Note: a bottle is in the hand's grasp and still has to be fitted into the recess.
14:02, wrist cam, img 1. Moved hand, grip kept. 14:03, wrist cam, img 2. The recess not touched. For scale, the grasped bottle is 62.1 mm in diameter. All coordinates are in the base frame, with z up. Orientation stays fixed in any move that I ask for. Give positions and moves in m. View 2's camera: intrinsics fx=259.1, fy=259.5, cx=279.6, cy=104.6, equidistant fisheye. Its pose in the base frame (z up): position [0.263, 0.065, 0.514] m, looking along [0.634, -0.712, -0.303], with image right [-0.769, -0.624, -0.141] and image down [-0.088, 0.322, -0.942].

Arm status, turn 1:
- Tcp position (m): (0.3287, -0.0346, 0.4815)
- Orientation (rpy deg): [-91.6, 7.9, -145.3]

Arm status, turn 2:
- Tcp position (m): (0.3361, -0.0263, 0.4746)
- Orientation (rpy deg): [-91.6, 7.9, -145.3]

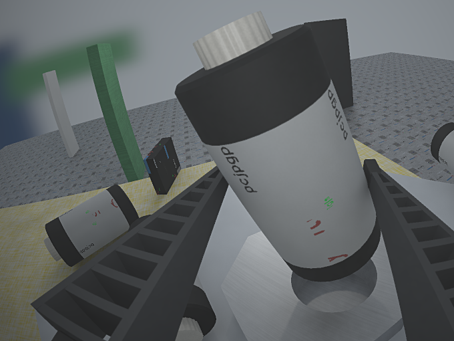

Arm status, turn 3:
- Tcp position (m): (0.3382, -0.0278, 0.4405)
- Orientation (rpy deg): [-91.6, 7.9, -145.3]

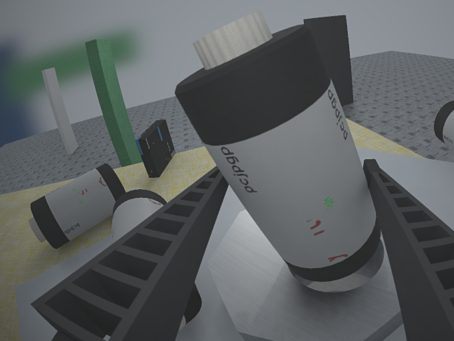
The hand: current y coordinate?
-0.0278 m
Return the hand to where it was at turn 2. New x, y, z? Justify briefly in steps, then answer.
Now at (0.3382, -0.0278, 0.4405)
Move by (-0.0021, 0.0015, 0.0341)
x: 0.3382 - 0.0021 = 0.3361
y: -0.0278 + 0.0015 = -0.0263
z: 0.4405 + 0.0341 = 0.4746
So: (0.3361, -0.0263, 0.4746)
